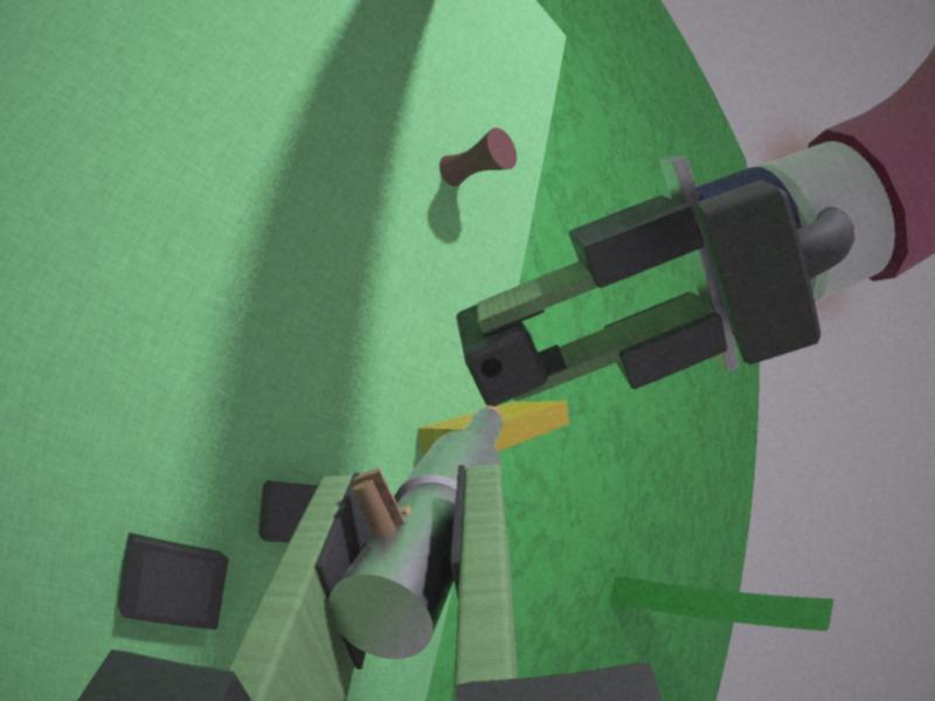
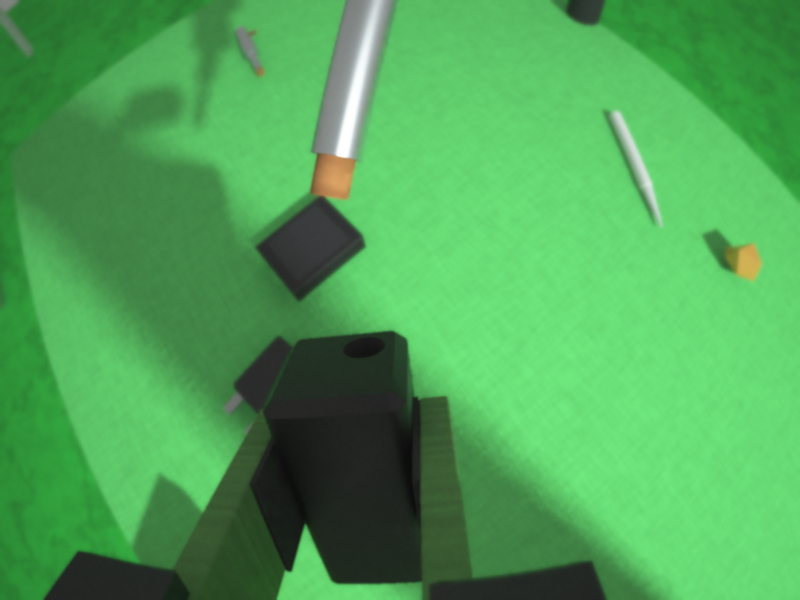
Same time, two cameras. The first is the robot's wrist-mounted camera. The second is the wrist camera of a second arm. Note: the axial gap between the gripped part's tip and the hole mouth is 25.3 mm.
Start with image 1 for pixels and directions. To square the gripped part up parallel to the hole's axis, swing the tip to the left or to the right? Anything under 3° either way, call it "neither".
Left
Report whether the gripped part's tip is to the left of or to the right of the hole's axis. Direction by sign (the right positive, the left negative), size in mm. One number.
-4.3
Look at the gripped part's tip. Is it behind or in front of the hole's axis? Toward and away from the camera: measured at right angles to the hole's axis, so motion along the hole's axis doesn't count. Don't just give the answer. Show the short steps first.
Image 1: tip at (490, 416), hole at (491, 368)
Image 2: tip at (328, 196), hole at (363, 347)
Let g be the gap along the axis, d the offset away from image 1's camera, and s the offset to the right in image 1
s ≈ -4.3 mm
In image 1 it looks 13.3 mm out along the axis: 0.42 g + 0.91 d + 0.03 s = 13.3
In image 2 it looks 24.8 mm out along the axis: 0.88 g + 0.15 d - 0.44 s = 24.8
Solving: g = 25.5 mm, d = 3.0 mm
Final answer: Behind
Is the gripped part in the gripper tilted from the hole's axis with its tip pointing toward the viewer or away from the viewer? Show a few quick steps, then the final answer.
Tip at (490, 416)
50 mm back along its center line: (454, 484)
If it were straight, that would be at (520, 532)
The difference has a component of 53.9 px toward the viewer
At about 3.78 px/mm, that's 53.9 / 3.78 = 14.3 mm
Its tail end leans asin(14.3 / 50) = 17° that way, so its tip points away from the viewer
Final answer: Away
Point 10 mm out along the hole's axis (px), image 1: (495, 380)
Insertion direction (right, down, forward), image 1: [-0.08, -0.37, 0.93]
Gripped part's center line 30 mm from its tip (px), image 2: (366, 23)
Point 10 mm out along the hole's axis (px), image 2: (354, 293)
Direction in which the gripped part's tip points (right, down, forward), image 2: [-0.20, 0.95, 0.24]
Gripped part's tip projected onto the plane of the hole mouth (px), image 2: (352, 335)
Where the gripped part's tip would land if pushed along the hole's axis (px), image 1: (481, 379)
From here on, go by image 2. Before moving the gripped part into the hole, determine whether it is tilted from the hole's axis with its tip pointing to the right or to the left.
Left
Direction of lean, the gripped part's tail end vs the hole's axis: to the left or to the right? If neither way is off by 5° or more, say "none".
Right
